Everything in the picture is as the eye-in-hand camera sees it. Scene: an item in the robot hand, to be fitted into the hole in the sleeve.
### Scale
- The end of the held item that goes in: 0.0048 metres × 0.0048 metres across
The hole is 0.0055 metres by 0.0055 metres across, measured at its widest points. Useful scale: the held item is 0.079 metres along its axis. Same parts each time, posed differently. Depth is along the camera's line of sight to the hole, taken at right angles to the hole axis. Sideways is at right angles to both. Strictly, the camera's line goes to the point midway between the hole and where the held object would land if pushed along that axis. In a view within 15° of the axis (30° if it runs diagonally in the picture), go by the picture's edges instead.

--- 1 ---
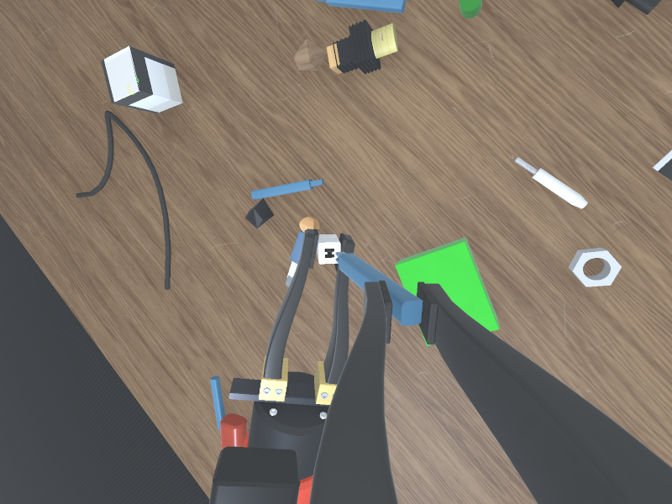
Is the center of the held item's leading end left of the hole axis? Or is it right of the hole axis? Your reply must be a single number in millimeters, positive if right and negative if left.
4.6
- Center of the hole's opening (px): (329, 253)
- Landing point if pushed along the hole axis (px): (337, 252)

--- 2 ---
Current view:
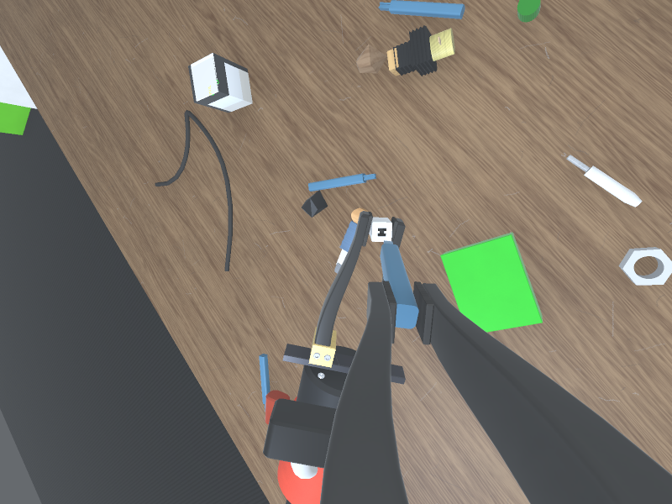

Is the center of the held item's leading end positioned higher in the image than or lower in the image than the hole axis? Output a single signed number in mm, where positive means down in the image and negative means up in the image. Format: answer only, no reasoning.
1.7
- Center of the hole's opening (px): (381, 232)
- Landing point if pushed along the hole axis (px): (381, 234)

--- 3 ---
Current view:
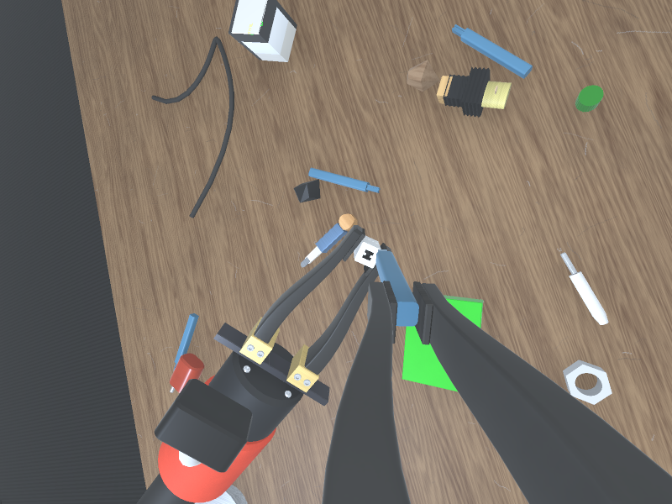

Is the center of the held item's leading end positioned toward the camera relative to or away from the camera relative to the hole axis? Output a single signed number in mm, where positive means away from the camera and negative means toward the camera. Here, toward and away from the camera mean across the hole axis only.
-2.1

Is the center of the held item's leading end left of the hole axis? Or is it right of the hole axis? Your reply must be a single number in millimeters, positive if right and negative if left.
8.1
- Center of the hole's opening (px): (368, 255)
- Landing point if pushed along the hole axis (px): (380, 248)

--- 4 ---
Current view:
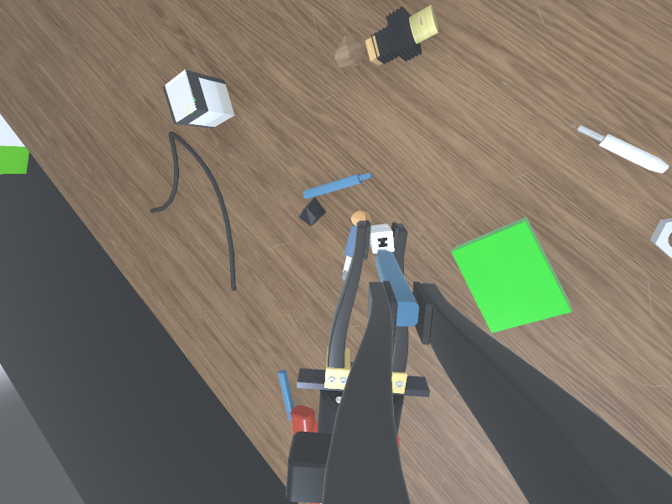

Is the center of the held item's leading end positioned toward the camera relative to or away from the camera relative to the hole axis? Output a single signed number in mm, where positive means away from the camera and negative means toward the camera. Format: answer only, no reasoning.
3.4

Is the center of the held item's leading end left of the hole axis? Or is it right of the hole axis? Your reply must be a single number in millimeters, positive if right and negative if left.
-2.8
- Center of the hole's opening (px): (382, 242)
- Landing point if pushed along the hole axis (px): (380, 249)
